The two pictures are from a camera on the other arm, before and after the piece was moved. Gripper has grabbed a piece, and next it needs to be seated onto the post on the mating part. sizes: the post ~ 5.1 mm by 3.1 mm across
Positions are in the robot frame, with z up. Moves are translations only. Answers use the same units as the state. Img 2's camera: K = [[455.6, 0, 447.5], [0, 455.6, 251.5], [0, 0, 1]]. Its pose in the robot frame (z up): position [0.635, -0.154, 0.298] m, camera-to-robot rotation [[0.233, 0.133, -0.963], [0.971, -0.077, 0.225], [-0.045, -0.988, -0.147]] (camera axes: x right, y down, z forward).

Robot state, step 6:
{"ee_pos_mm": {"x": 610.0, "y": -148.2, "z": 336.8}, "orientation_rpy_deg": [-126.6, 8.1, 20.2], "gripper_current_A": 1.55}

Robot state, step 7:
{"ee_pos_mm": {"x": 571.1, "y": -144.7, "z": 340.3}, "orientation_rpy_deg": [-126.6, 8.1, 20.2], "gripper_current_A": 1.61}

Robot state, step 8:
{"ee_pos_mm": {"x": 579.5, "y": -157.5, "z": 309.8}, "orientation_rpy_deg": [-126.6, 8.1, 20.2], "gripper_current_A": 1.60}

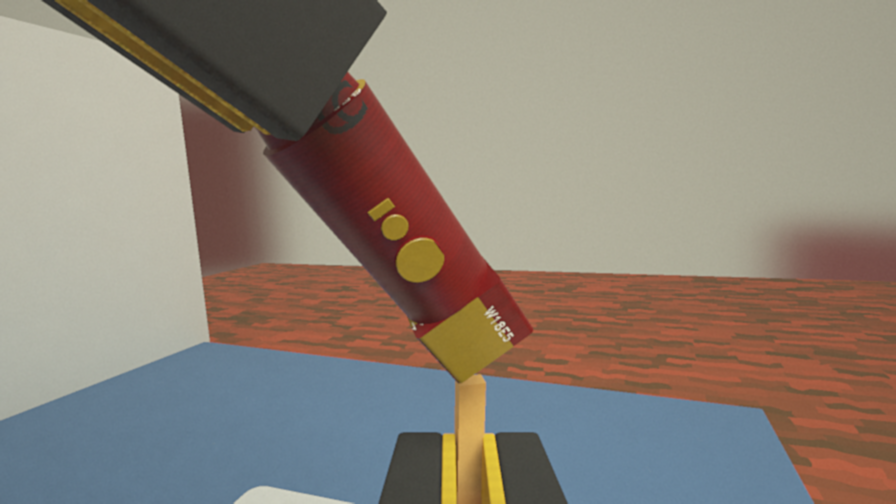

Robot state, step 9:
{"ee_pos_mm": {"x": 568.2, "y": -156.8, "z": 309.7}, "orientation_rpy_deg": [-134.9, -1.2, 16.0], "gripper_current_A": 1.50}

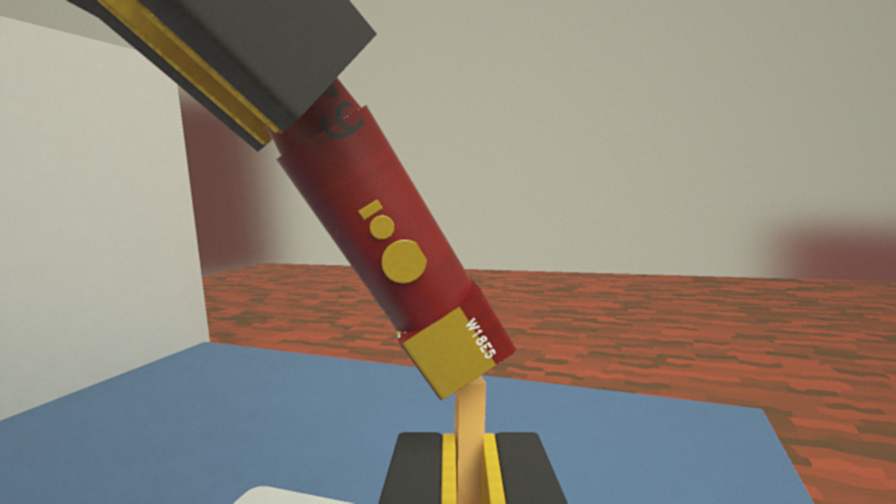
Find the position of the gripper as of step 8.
{"x": 579.5, "y": -157.5, "z": 309.8}

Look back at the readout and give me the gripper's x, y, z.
{"x": 568.2, "y": -156.8, "z": 309.7}

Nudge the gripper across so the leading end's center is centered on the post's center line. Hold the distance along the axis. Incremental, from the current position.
{"x": -3.4, "y": 1.5, "z": 0.4}
